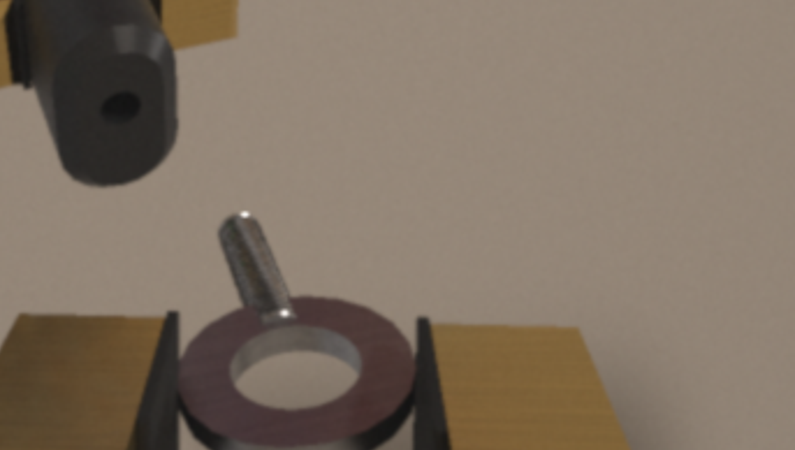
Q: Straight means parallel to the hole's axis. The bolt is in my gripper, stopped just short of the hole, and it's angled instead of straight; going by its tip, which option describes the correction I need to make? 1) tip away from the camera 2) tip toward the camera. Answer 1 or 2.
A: 2
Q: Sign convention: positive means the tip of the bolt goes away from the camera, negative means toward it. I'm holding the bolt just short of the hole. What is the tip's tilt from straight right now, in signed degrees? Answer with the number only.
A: 17
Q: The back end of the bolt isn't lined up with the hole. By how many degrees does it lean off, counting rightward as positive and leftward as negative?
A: -3°
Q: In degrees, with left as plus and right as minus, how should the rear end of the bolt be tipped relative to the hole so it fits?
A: -3°
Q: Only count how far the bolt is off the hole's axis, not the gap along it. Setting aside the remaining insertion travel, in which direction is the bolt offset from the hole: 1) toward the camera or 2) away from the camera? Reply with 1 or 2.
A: 1
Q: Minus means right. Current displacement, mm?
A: -6.8 mm
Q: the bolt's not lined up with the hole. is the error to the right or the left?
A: to the right
